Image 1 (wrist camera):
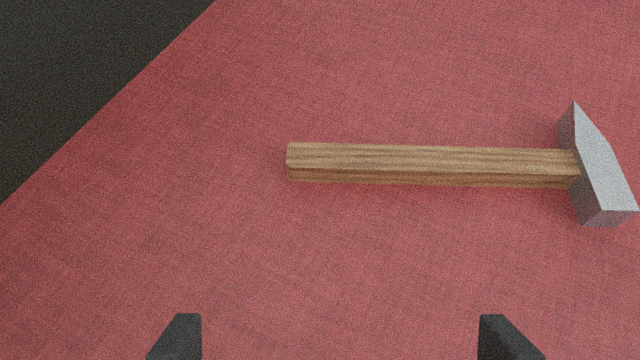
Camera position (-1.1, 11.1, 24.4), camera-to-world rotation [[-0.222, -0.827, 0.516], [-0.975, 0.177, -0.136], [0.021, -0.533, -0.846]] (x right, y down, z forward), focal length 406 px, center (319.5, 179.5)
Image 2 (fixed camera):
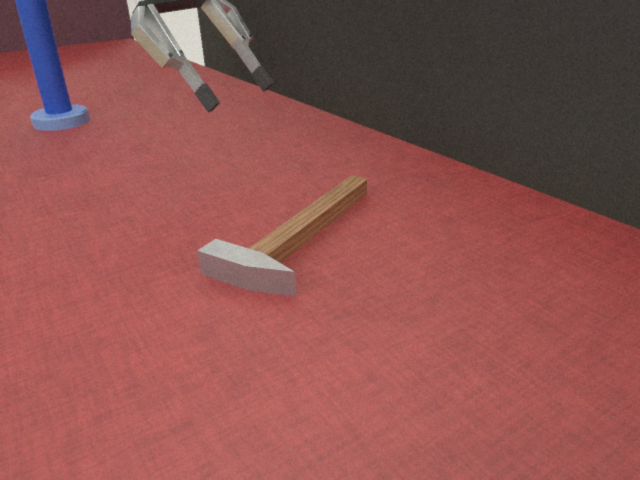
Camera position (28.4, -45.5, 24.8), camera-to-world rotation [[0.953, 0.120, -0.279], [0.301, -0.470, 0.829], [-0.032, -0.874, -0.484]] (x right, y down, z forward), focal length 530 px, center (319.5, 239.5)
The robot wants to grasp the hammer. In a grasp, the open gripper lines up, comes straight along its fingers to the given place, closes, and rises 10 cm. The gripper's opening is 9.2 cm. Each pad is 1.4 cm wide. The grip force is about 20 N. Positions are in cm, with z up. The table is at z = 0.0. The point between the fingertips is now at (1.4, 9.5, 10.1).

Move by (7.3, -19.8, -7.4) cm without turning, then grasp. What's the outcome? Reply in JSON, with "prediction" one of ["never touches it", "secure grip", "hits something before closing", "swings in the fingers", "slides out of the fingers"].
{"prediction": "secure grip"}

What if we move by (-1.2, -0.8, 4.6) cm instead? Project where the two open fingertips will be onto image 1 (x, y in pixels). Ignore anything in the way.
(194, 341) and (602, 342)

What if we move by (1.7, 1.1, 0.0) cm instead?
(166, 293) and (428, 294)

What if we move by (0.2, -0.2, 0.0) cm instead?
(207, 328) and (479, 329)

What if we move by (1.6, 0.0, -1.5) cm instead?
(208, 301) and (446, 302)
